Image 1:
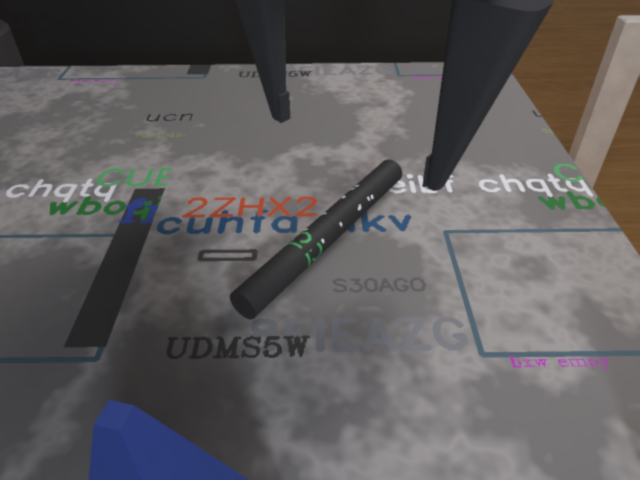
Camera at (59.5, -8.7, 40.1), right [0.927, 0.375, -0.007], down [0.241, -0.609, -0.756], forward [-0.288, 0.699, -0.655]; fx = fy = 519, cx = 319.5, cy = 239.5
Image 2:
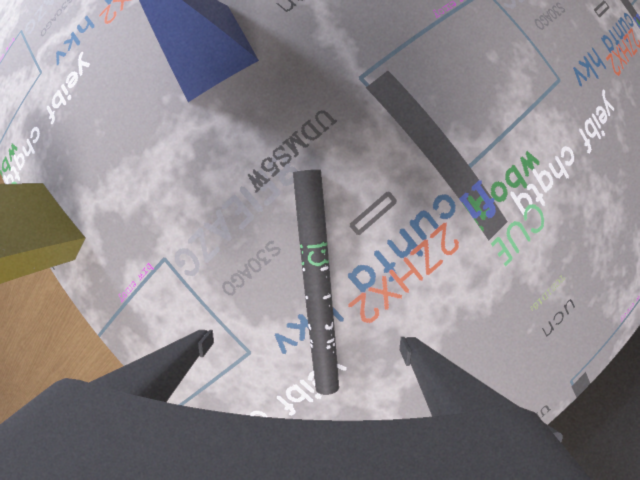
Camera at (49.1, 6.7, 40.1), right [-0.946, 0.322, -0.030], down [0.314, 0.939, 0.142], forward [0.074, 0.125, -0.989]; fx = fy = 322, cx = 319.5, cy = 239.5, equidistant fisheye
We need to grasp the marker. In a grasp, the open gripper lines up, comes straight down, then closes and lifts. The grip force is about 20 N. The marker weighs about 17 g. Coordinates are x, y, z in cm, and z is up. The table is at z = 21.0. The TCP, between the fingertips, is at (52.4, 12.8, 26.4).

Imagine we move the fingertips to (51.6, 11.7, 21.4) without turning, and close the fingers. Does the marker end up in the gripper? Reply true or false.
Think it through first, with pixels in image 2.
Open fingertips: (244, 284) and (390, 287)
Their height above the table: 0.4 cm
Way in: clear.
The fingers overlap it by 1.2 cm from their tips.
Width at the pads: 1.6 cm
Once gripped, the pads press on it about 5° from head-on.
Weight: about 17 g
Center of mass: (317, 289), 0.0 cm horizontally from the middle of where it's gripped
The pads can hold that.
Answer: true

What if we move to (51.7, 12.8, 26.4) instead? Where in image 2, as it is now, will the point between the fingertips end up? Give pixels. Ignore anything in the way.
(319, 338)

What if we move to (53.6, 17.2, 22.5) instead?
(314, 378)

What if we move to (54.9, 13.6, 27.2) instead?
(259, 377)

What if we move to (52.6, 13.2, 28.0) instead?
(298, 366)
